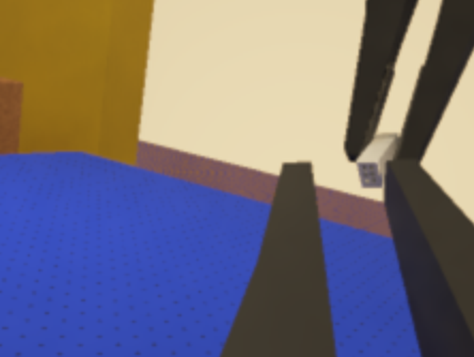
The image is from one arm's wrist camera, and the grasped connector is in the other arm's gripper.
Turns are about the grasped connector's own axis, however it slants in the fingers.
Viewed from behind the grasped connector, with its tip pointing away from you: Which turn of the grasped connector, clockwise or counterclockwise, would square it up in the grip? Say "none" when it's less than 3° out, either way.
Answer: Counterclockwise
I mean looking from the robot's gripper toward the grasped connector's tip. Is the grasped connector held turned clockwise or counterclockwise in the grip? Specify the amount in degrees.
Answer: Clockwise, 14°
